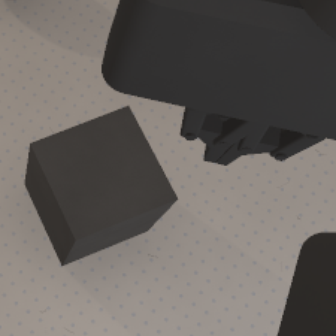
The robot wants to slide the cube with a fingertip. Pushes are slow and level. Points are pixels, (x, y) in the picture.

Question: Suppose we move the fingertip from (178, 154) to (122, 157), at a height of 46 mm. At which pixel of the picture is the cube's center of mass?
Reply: (93, 190)

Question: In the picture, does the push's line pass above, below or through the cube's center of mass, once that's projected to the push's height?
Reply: Above it

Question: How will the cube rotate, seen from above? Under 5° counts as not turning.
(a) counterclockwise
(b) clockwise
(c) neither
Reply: a
